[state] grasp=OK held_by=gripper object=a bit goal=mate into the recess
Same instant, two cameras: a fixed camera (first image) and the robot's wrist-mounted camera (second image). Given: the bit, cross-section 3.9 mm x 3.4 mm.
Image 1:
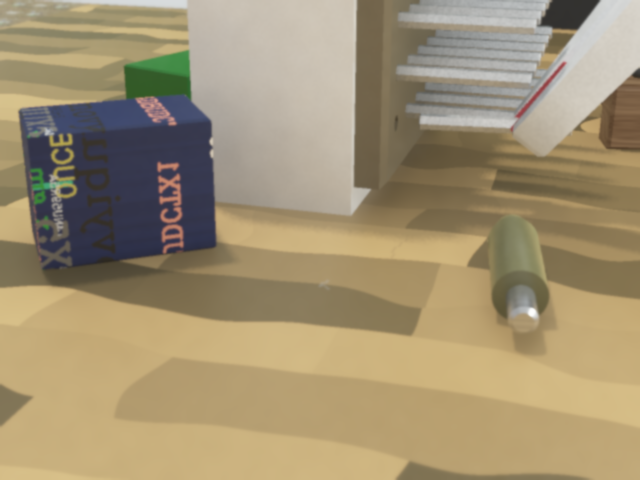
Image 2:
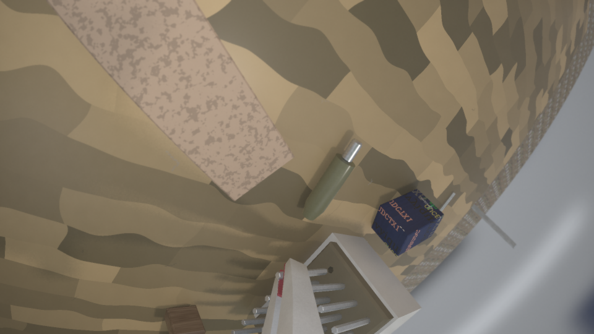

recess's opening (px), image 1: [396, 123]
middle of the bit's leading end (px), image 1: [419, 121]
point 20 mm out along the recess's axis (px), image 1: [476, 129]
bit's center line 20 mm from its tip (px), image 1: [502, 125]
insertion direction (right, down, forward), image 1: [-0.96, -0.11, 0.26]
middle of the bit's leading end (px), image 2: [325, 271]
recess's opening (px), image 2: [330, 269]
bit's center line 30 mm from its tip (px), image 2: [287, 275]
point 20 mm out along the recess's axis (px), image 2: [309, 269]
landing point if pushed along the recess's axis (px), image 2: [330, 271]
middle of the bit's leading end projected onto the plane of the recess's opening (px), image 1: [396, 119]
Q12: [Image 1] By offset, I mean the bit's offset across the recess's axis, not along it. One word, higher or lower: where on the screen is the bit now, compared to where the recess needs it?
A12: higher
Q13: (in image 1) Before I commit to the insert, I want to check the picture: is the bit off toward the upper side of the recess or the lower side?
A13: It's off toward the upper side in the picture.
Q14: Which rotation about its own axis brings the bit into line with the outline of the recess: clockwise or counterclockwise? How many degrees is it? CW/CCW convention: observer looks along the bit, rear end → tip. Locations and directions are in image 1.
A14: Can't tell exactly from this view: somewhere between 8.0° clockwise and 22.0° counterclockwise. A closer look or another angle would help.
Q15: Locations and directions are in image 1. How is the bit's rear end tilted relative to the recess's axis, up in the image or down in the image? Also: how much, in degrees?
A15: up, 1.9°
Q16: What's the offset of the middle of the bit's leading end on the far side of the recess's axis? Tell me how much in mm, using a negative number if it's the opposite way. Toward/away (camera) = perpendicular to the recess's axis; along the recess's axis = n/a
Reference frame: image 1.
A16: 0
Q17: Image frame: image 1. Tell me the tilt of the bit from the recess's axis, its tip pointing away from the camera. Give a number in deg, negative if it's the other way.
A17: -5.4
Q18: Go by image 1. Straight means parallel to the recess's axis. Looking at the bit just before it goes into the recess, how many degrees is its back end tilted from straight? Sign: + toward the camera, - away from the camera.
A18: -5.4°
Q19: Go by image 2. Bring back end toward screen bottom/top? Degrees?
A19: Toward screen top, 4.0°
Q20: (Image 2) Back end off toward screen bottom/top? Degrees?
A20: Toward screen bottom, 4.0°
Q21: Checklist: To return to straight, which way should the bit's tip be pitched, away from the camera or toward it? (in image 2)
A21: The tip should be pitched 4.1° away from the camera.
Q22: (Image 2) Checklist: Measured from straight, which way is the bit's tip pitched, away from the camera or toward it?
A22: The tip is pitched 4.1° toward the camera.
